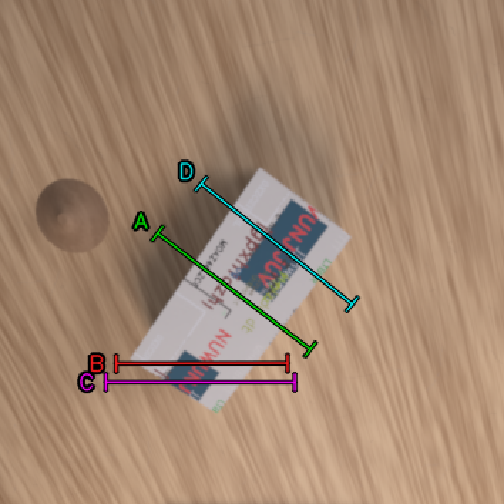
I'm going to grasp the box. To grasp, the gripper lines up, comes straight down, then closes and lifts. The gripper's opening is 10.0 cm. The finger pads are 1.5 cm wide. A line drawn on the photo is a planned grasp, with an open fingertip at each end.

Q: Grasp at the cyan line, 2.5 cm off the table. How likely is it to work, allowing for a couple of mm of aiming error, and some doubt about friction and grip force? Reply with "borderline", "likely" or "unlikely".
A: likely
